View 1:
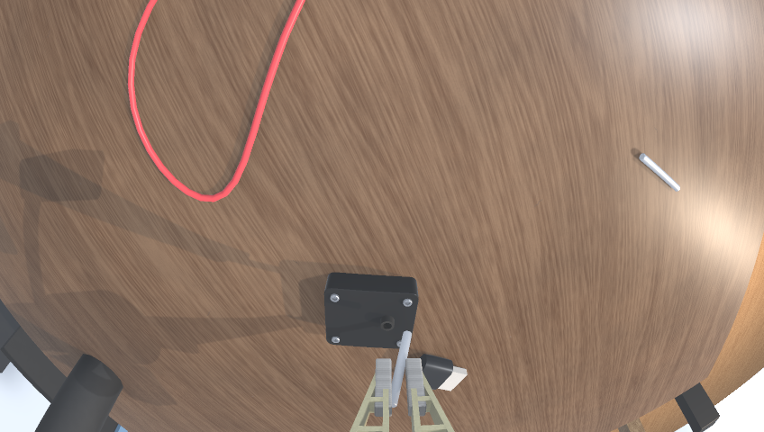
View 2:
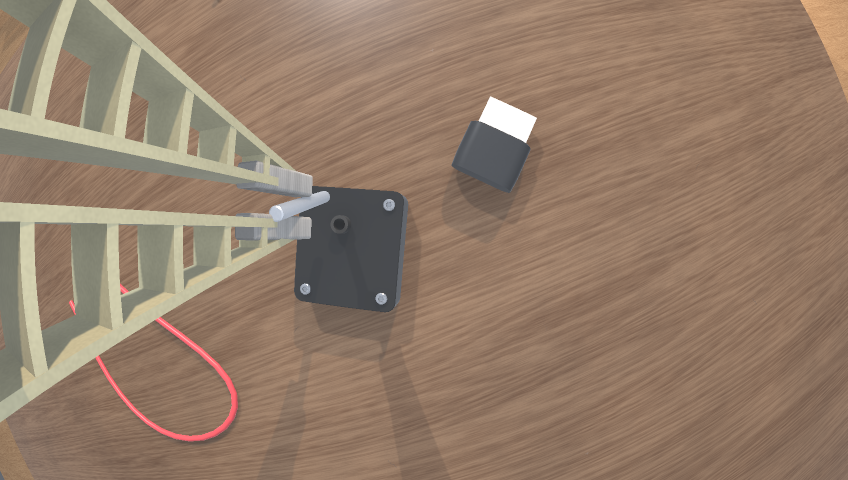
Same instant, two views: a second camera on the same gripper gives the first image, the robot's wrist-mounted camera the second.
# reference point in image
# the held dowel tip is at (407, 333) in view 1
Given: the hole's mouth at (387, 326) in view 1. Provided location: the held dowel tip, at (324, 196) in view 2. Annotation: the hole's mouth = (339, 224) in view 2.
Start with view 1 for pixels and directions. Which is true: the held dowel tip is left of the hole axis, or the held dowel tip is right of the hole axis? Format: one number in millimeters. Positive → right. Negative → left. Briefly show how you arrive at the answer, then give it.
Tip at (407, 333), hole at (387, 326)
Gap along the axis ≈ 8.2 mm
Pushed straight in, it lands at (406, 321)
Its miss has a component of 19.6 px right
Scale that way ≈ 1.96 px/mm
Offset = 19.6 / 1.96 = 10.0 mm
=> 10.0
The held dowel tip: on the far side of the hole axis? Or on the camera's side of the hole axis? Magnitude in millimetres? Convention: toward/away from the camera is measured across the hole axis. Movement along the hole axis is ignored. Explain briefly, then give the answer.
View 1: tip at (407, 333), hole at (387, 326)
View 2: tip at (324, 196), hole at (339, 224)
Let g be the gap along the axis, d the offset away from view 1's camera, and s the offset to the right in view 1
s ≈ 10.0 mm
In view 1 it looks 3.7 mm out along the axis: 0.72 g + 0.69 d - 0.03 s = 3.7
In view 2 it looks 6.2 mm out along the axis: 0.3 g - 0.95 d + 0.11 s = 6.2
Solving: g = 8.2 mm, d = -2.8 mm
=> camera's side, 2.8 mm
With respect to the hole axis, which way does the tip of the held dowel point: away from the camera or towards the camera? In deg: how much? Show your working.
Tip at (407, 333)
30 mm back along its center line: (396, 382)
If it were straight, that would be at (410, 383)
The difference has a component of 0.5 px away from the camera
At about 1.26 px/mm, that's 0.5 / 1.26 = 0.4 mm
Its tail end leans asin(0.4 / 30) = 1° that way, so its tip points towards the camera
=> towards, 1°
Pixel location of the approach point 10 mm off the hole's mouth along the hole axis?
(387, 340)
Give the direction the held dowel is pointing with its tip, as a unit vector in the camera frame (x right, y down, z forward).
[0.20, -0.47, 0.86]
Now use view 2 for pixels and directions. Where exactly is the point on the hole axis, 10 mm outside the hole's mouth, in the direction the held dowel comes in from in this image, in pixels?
(330, 223)
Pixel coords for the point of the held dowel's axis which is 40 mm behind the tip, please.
(278, 213)
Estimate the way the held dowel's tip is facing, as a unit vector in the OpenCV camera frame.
[0.05, -0.21, 0.98]
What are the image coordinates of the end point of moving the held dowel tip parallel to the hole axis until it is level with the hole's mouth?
(331, 198)
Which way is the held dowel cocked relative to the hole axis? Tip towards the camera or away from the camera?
away
